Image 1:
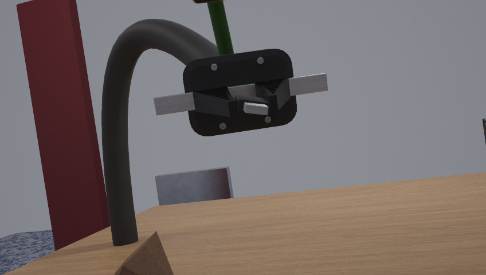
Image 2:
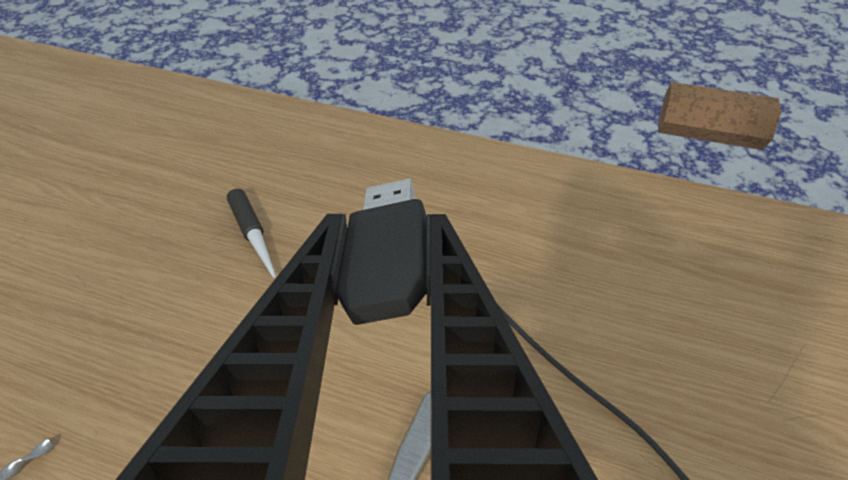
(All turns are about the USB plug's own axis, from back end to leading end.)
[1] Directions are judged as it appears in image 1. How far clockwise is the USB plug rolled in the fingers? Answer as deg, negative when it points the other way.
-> 15
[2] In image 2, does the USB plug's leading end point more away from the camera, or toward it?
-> Away
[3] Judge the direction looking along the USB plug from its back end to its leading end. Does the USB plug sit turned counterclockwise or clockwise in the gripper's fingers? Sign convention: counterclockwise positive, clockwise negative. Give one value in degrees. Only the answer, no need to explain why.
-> 15
